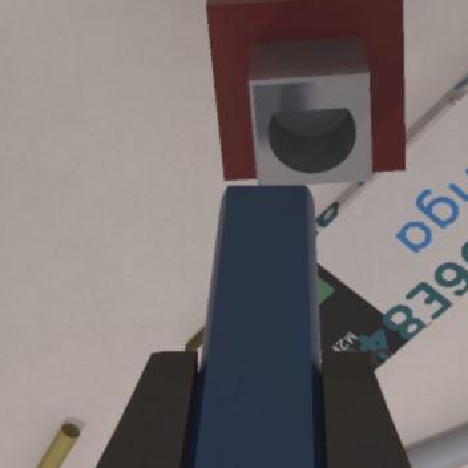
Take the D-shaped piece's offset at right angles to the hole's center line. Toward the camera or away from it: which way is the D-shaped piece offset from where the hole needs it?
Away

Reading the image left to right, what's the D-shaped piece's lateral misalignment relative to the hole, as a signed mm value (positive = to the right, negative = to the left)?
-4.5 mm

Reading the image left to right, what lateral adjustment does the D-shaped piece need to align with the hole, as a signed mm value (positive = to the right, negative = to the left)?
+4.5 mm

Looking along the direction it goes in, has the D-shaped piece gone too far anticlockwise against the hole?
No
